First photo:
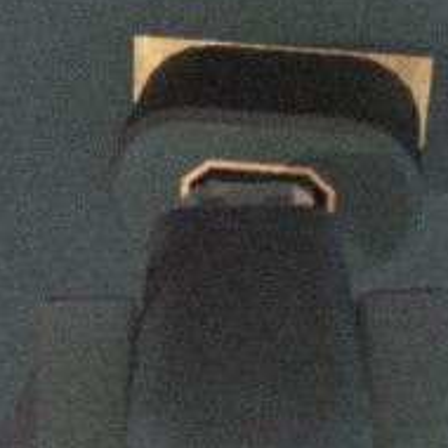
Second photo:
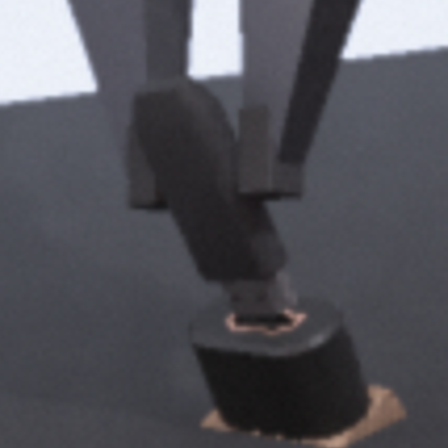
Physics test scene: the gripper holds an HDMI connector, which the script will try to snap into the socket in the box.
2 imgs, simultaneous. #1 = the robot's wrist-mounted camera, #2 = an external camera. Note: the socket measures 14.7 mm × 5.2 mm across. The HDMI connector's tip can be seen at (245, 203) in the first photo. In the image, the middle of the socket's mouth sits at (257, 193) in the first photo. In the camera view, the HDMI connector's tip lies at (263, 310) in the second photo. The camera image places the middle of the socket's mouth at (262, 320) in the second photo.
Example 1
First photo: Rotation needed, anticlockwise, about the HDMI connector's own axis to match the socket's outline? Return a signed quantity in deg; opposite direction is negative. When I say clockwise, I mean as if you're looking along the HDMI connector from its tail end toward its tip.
-4
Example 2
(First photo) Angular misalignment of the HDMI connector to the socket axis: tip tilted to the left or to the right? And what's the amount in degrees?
left, 6°
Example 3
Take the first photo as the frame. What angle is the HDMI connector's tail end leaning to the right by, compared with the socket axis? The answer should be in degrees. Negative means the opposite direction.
+6
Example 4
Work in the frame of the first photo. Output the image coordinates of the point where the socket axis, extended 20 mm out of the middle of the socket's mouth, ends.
(237, 282)
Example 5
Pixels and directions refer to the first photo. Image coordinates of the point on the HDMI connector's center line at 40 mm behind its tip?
(250, 422)
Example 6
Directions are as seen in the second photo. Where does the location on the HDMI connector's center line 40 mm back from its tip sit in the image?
(179, 124)
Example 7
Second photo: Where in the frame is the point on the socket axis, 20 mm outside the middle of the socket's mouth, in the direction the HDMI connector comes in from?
(230, 231)
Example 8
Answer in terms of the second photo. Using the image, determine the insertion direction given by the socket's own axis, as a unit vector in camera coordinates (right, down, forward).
[0.31, 0.81, 0.50]
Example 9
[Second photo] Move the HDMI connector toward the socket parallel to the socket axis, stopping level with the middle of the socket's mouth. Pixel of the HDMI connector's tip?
(267, 320)
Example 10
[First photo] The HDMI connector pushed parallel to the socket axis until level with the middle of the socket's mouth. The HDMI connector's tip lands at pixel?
(247, 193)
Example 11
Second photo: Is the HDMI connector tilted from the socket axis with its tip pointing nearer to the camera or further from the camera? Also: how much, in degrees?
nearer, 5°
